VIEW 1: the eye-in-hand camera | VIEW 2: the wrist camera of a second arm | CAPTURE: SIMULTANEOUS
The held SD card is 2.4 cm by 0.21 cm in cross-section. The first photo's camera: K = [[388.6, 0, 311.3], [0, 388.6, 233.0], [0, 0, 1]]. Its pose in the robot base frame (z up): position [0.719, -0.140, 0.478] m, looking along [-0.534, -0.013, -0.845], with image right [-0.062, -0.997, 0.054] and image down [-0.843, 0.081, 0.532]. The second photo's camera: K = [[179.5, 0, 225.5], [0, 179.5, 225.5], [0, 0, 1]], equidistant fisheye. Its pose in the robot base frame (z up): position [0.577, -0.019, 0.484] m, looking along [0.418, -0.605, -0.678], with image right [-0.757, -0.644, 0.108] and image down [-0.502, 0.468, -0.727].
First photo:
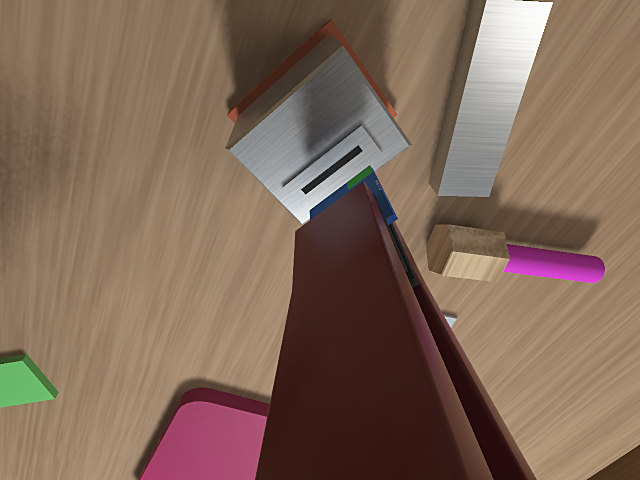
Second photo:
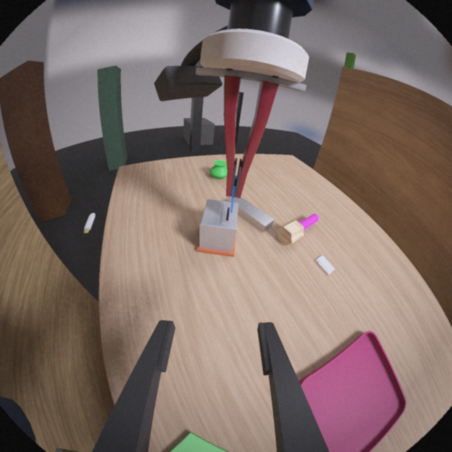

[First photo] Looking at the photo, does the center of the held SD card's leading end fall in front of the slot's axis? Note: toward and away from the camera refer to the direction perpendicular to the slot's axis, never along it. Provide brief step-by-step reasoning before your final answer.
The first photo: leading end at [340, 190], slot at [331, 170]
The second photo: leading end at [231, 206], slot at [228, 213]
Let g be the gap along the axis, d the offset away from the first photo's camera, and s the offset to the right in the first photo
s ≈ 1.4 mm
In the first photo it looks 6.7 mm out along the axis: 0.4 g + 0.92 d - 0.01 s = 6.7
In the second photo it looks 8.6 mm out along the axis: 0.78 g - 0.25 d + 0.57 s = 8.6
Solving: g = 10.8 mm, d = 2.6 mm
So: no
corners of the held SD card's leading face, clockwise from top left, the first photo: [309, 210], [369, 164], [373, 169], [313, 214]
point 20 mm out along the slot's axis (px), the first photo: [337, 197]
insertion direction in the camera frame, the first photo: [-0.05, -0.53, 0.85]
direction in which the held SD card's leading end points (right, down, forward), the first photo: [-0.05, -0.51, 0.86]
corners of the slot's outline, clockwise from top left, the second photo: [227, 207], [229, 207], [228, 220], [225, 220]
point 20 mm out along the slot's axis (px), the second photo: [230, 199]
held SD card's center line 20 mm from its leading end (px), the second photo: [233, 190]
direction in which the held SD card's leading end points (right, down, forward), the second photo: [-0.09, 0.74, 0.67]
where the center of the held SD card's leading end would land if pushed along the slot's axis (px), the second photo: [230, 213]
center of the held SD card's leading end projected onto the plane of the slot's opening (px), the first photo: [336, 176]

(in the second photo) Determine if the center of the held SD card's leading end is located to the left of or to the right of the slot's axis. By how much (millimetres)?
3.0 mm right

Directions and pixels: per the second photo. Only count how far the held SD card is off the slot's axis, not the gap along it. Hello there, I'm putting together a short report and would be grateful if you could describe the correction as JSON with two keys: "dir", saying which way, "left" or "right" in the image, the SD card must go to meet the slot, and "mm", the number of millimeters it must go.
{"dir": "left", "mm": 3.0}
